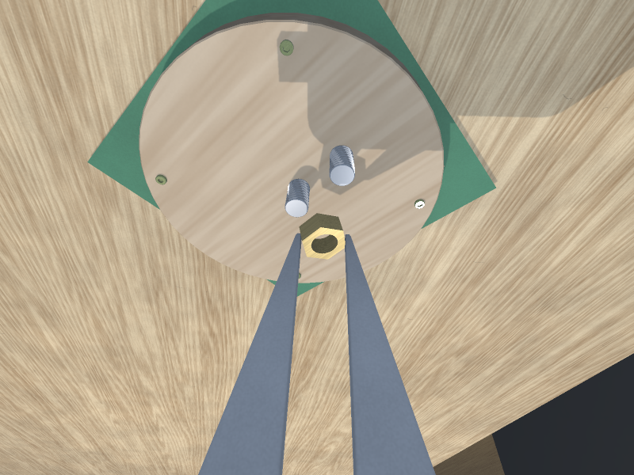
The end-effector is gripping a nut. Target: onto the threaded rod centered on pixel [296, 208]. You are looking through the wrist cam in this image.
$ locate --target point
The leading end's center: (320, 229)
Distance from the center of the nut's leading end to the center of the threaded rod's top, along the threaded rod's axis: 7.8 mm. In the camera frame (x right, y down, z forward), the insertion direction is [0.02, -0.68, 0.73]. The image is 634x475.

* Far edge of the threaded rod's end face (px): (296, 217)
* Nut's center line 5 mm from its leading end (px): (322, 237)
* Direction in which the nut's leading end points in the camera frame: [-0.18, -0.68, 0.71]
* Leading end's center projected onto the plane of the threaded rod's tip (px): (321, 217)
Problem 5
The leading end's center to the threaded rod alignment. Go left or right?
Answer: Left
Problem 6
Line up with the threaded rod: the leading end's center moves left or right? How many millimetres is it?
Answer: Left, 10.5 mm
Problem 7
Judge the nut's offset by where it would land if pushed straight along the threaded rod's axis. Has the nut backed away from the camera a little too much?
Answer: Yes
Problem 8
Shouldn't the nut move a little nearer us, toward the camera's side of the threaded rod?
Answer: Yes
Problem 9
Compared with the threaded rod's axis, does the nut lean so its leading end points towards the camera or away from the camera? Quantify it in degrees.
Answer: 0.0°
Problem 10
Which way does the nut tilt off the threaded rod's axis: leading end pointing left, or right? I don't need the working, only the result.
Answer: Left
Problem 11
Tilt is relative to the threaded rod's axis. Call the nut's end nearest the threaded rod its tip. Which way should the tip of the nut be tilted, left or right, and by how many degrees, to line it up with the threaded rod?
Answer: Right, 11.7 degrees
